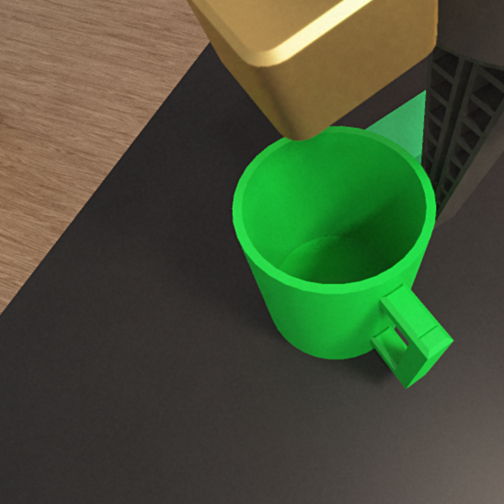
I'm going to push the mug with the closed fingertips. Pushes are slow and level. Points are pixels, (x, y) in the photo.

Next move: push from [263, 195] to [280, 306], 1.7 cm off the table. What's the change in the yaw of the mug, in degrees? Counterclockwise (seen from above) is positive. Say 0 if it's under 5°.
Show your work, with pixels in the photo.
In the photo, it goes mostly down.
The center of mass is at [342, 270]. Projected to the push's height, it's at [342, 287].
The push's line passes left of the center of mass.
Pushing down, left of the center of mass, turns it counterclockwise.
Answer: 36
